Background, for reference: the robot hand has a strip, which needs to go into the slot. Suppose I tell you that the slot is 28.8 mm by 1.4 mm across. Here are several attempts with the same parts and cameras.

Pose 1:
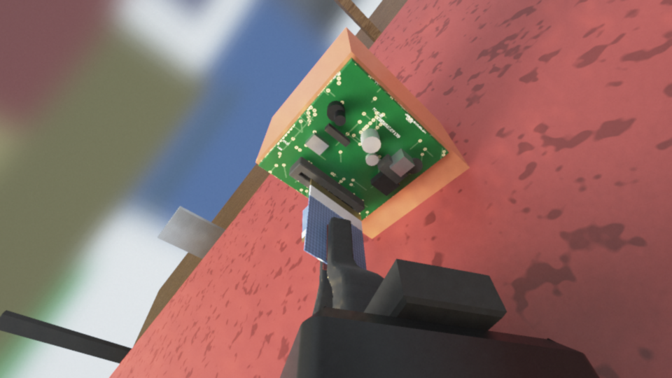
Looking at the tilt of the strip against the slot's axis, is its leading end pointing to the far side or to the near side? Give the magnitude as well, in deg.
0°

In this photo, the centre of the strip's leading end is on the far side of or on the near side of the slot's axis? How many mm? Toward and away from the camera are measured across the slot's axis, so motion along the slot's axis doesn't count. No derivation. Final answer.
2.6 mm to the far side

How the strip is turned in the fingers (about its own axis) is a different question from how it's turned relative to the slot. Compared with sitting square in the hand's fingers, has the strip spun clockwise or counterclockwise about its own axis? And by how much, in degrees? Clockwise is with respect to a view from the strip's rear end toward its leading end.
28° clockwise

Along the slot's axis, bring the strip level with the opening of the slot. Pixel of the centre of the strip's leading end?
(336, 197)

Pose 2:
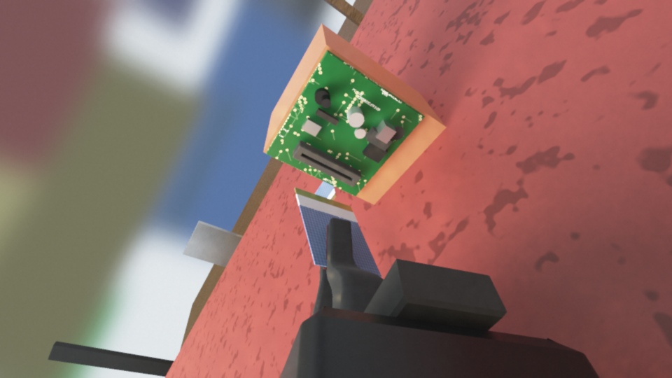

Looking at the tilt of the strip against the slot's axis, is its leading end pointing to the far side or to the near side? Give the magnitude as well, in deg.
3° to the near side

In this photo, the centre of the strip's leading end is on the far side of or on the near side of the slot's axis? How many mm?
2.1 mm to the near side

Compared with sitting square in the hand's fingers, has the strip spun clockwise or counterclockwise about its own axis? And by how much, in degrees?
19° clockwise

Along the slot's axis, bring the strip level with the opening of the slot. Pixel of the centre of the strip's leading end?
(321, 164)

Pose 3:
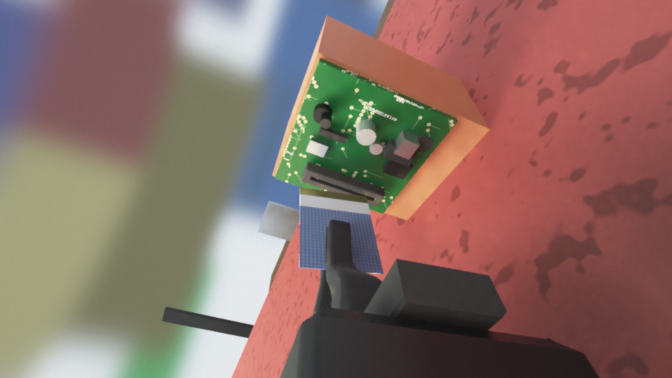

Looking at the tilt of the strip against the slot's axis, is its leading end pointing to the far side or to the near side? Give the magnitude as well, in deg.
0°

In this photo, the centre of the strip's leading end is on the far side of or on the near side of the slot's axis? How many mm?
0.4 mm to the near side

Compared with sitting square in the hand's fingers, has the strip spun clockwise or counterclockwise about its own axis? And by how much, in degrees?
1° counterclockwise

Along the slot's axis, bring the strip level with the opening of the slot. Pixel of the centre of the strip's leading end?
(334, 188)

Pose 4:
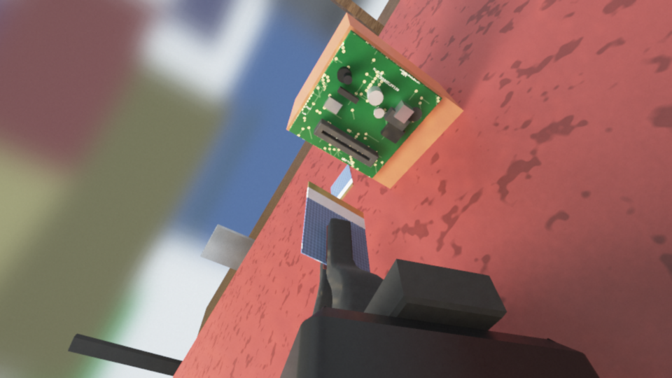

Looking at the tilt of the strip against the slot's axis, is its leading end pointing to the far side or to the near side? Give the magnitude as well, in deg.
1° to the near side

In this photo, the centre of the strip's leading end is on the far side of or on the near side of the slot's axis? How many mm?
4.4 mm to the far side

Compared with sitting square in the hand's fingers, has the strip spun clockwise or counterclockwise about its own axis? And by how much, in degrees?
22° clockwise

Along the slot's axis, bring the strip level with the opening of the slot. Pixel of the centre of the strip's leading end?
(336, 154)

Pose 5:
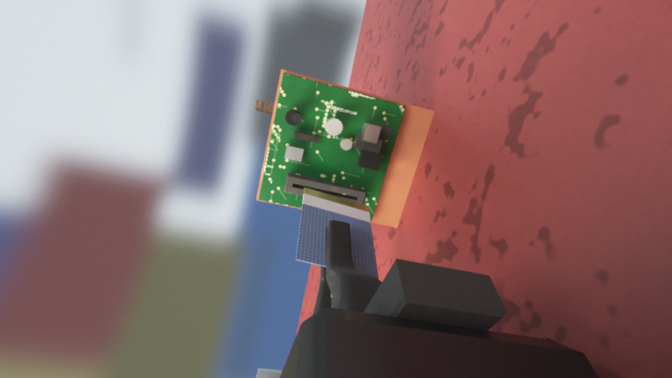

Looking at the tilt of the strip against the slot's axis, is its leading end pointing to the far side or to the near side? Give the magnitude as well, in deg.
19° to the near side

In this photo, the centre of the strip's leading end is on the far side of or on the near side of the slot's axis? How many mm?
1.7 mm to the far side

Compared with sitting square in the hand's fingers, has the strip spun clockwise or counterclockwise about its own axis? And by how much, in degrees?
6° clockwise

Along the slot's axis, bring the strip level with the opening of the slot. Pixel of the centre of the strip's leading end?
(335, 193)

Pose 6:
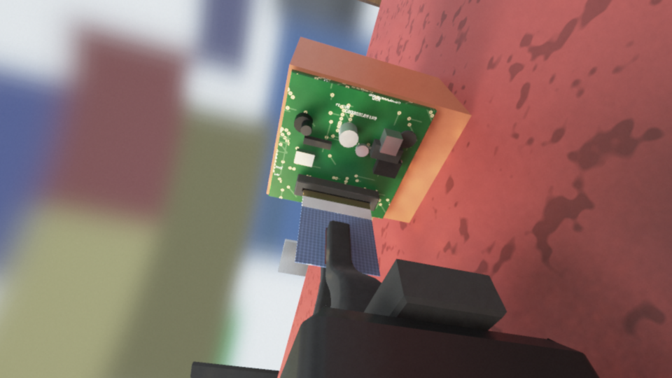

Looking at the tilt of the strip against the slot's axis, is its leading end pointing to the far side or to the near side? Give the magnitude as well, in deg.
0°

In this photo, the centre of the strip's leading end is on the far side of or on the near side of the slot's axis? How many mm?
0.0 mm

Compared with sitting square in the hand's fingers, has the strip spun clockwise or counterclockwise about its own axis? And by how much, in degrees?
0°

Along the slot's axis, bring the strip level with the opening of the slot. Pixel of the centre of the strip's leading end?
(337, 196)
